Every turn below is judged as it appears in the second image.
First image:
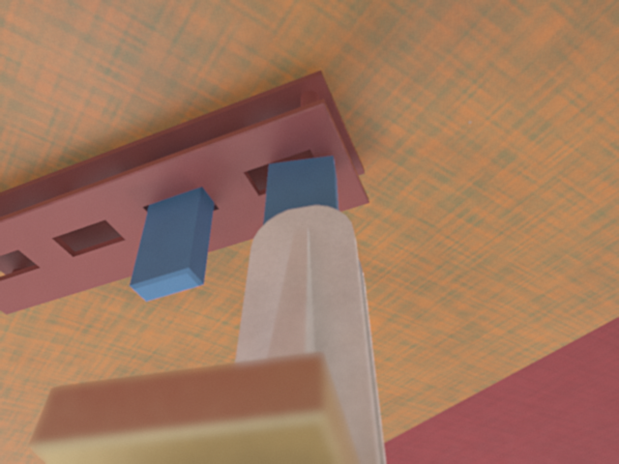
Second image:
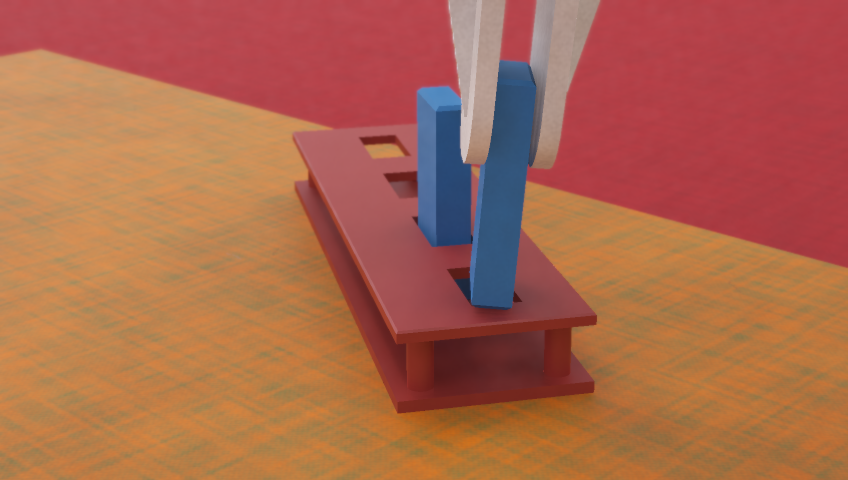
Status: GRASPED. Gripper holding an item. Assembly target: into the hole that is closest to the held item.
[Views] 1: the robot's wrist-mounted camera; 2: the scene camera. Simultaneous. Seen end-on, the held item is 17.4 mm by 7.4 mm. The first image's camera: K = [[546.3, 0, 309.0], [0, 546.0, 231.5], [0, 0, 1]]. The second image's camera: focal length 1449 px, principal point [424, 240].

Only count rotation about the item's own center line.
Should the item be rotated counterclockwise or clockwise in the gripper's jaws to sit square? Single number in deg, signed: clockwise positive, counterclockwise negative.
-3
